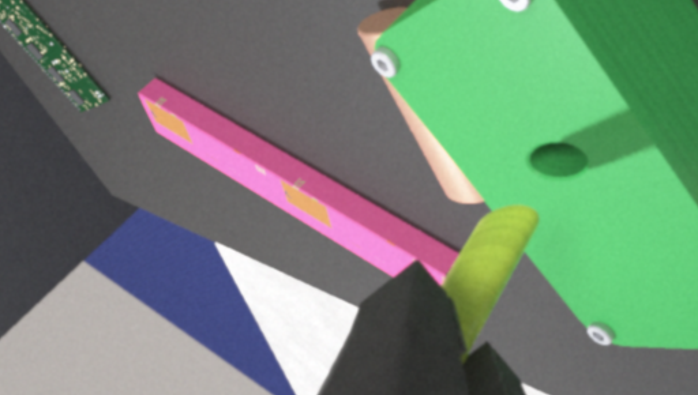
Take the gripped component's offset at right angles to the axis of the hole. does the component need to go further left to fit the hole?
yes
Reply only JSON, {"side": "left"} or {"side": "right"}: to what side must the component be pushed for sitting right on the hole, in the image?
{"side": "left"}
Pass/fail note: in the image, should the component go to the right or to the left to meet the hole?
To the left
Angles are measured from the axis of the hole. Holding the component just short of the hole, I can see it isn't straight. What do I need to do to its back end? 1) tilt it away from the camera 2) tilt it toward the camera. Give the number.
1
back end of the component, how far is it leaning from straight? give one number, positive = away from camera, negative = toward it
-15°
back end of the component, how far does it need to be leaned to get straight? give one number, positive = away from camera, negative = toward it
+15°
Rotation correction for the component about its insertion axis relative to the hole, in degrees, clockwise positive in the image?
+5
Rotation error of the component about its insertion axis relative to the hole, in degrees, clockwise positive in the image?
-5
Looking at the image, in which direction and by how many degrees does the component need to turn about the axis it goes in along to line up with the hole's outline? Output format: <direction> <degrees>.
clockwise 5
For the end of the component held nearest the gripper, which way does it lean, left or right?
right
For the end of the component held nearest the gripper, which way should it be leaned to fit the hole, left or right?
left
